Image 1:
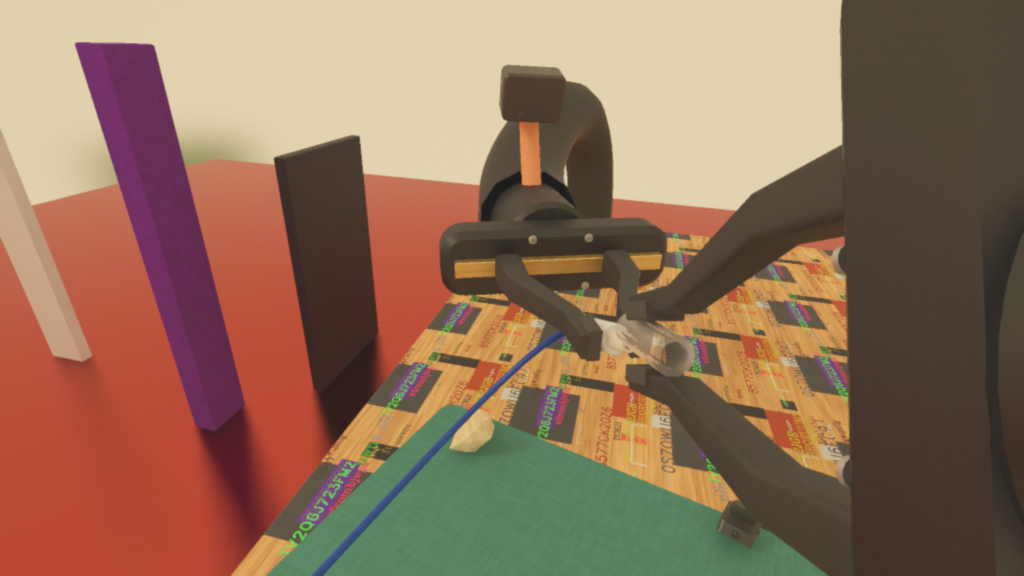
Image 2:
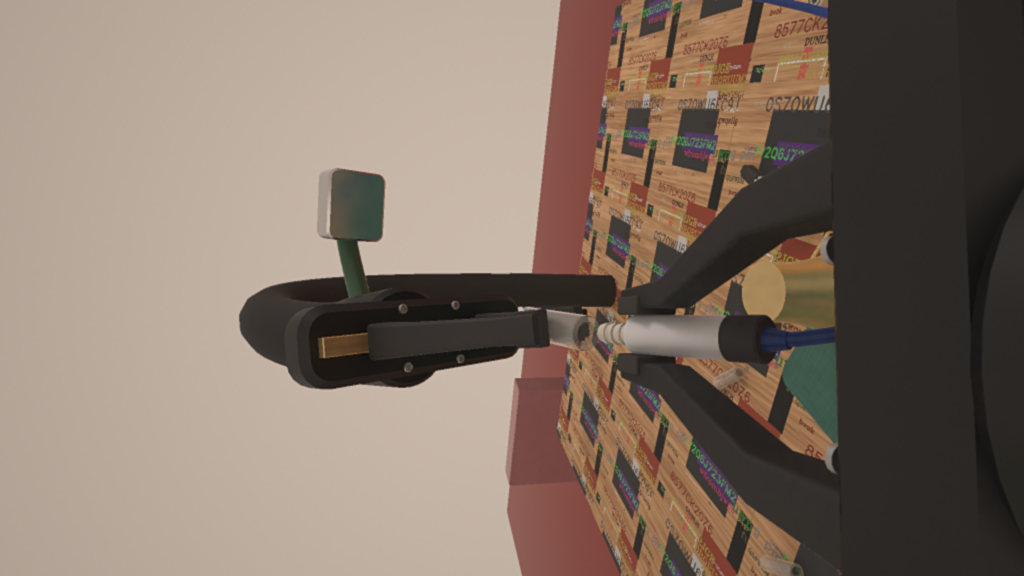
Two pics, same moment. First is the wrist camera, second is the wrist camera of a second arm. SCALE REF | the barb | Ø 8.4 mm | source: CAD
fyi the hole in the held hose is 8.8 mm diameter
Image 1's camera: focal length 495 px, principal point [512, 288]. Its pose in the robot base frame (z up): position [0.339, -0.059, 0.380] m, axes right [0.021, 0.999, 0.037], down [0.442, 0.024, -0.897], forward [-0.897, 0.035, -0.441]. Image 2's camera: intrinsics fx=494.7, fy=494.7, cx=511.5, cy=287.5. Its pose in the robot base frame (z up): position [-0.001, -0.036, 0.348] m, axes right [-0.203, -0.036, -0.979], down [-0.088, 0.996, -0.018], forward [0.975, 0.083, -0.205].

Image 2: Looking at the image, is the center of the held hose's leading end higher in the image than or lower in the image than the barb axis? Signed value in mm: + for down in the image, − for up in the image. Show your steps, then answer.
Leading end at [586, 333], barb at [603, 332]
Gap along the axis ≈ 2.5 mm
Pushed straight on, it lands at [591, 333]
Its miss has a component of 1.3 px down in the image
Scale that way ≈ 2.67 px/mm
Offset = 1.3 / 2.67 = 0.5 mm
=> 0.5

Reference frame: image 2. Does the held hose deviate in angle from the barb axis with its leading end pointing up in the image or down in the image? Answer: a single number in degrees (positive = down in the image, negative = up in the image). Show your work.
Leading end at [586, 333]
20 mm back along its center line: [555, 327]
If it were straight, that would be at [551, 331]
The difference has a component of 4.6 px up in the image
At about 2.45 px/mm, that's 4.6 / 2.45 = 1.9 mm
Its tail end leans asin(1.9 / 20) = 5° that way, so its leading end points down in the image
=> 5

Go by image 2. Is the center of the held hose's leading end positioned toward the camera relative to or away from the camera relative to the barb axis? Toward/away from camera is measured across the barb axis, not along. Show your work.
Image 2: leading end at [586, 333], barb at [603, 332]
Image 1: leading end at [632, 328], barb at [629, 344]
Let g be the gap along the axis, d the offset away from image 2's camera, and s the offset downward in image 2
s ≈ 0.5 mm
In image 2 it looks 6.2 mm out along the axis: 0.74 g - 0.68 d = 6.2
In image 1 it looks -6.2 mm across the axis (down is positive): 0.92 d - 0.4 s = -6.2
Solving: g = 2.4 mm, d = -6.5 mm
=> toward

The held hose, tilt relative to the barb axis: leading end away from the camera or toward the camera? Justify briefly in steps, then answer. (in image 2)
Leading end at [586, 333]
20 mm back along its center line: [555, 327]
If it were straight, that would be at [551, 331]
The difference has a component of 3.6 px away from the camera
At about 1.83 px/mm, that's 3.6 / 1.83 = 2.0 mm
Its tail end leans asin(2.0 / 20) = 6° that way, so its leading end points toward the camera
=> toward
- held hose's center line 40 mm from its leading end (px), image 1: [672, 355]
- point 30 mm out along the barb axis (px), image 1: [665, 356]
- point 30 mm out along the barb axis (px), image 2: [551, 330]
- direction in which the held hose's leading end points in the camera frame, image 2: [0.51, 0.04, -0.86]
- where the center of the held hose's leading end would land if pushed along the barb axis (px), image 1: [629, 328]

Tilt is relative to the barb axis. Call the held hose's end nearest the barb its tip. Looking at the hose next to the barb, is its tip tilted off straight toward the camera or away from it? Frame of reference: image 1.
Its tip is tilted off away from the camera.
